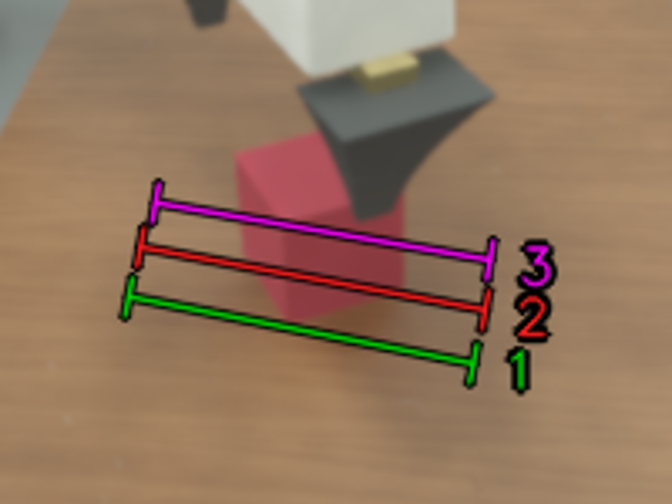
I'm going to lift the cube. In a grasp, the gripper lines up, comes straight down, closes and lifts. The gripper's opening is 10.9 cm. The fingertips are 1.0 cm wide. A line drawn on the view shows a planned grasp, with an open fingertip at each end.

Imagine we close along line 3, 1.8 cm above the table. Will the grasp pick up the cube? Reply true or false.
true
